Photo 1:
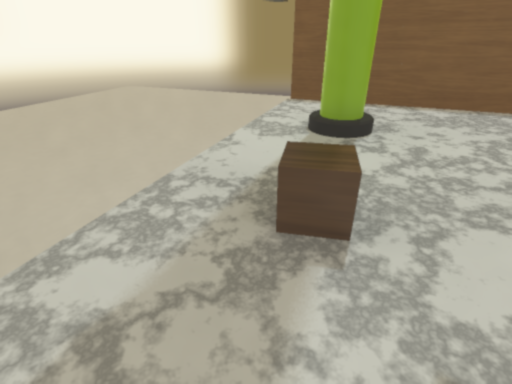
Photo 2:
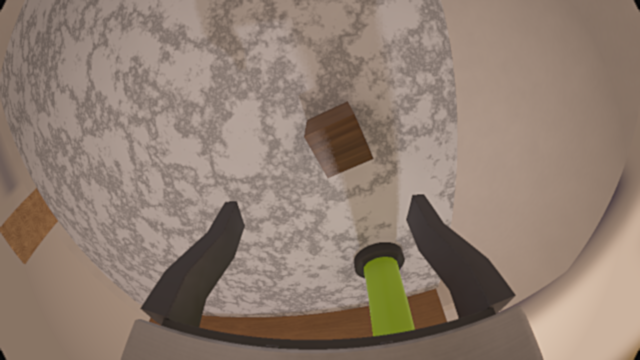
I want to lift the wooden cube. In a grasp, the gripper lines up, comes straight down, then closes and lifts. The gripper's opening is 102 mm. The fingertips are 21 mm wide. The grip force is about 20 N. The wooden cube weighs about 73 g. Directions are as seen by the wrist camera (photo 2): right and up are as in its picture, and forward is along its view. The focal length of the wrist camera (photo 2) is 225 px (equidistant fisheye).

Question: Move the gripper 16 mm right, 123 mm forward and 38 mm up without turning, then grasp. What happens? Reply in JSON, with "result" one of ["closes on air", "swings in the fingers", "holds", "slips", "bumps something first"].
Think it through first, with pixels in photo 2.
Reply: Open fingertips: [292, 164] and [380, 161]
Their height above the table: 14 mm
Way in: clear.
The fingers overlap it by 35 mm from their tips.
They meet a corner or a slope.
That's too steep for friction to hold.
Answer: {"result": "slips"}
